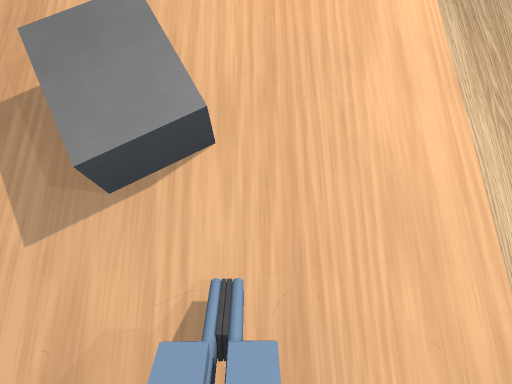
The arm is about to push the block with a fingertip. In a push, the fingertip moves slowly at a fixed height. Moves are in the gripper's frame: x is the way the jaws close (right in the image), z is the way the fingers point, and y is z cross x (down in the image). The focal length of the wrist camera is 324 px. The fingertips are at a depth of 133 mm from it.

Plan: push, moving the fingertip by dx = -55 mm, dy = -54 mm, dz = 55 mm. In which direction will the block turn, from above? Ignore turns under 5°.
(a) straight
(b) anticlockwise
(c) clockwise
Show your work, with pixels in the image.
The push goes from (227, 291) to (117, 124).
In the image, it goes mostly up.
The center of mass is at (122, 89). Projected to the push's height, it's at (130, 102).
The push's line passes left of the center of mass.
Pushing up, left of the center of mass, turns it clockwise.
Answer: c

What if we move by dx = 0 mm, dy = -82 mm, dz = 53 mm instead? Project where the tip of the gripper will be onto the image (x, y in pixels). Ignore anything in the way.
(228, 62)
